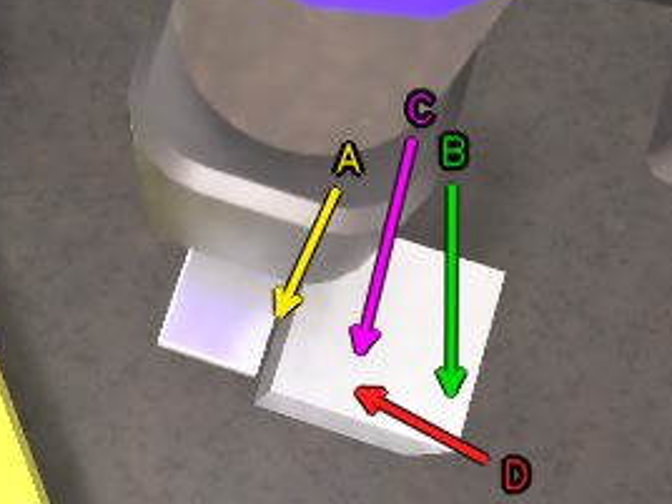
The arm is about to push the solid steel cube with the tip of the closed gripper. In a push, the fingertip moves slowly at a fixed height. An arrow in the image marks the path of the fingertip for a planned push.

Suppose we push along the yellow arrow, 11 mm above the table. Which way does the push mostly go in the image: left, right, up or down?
down

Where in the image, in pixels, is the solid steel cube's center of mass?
[368, 343]

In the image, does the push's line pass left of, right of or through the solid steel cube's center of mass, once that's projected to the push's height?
Left of it

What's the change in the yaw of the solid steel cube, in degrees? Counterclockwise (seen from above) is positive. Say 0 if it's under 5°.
40
